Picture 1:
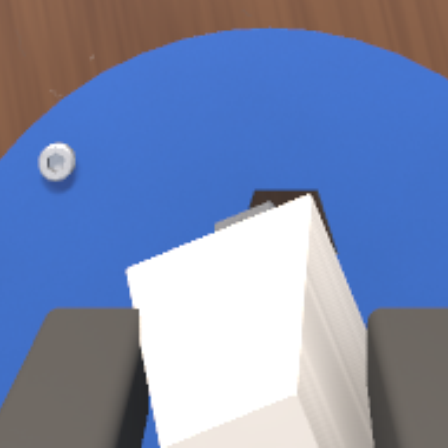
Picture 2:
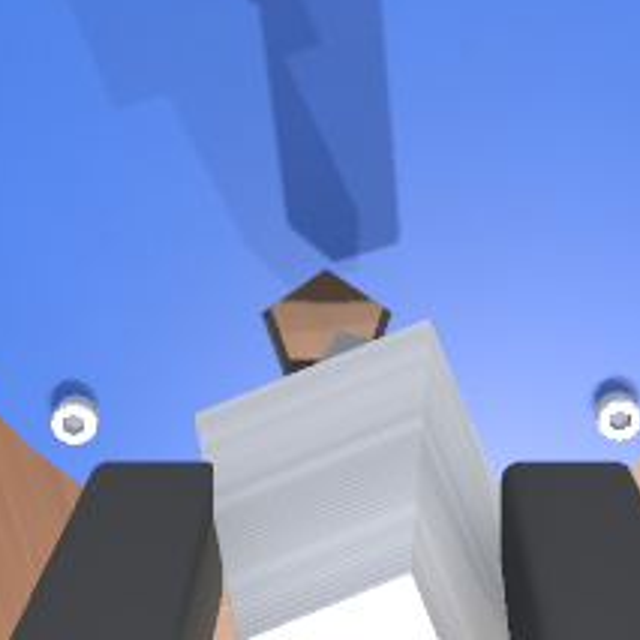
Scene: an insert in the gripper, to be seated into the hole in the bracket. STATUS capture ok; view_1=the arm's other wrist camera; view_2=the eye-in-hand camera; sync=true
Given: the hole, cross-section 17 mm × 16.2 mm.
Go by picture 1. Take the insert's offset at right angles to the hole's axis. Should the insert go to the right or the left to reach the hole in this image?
The right
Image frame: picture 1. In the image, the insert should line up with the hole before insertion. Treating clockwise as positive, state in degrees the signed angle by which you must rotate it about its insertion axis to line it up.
+22°
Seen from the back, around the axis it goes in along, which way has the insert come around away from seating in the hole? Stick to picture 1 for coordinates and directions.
Counterclockwise
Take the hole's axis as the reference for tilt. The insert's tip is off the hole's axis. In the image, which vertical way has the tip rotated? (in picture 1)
Up
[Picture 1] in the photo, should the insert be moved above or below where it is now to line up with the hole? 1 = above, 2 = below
2
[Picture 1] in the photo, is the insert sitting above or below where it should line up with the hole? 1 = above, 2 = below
1
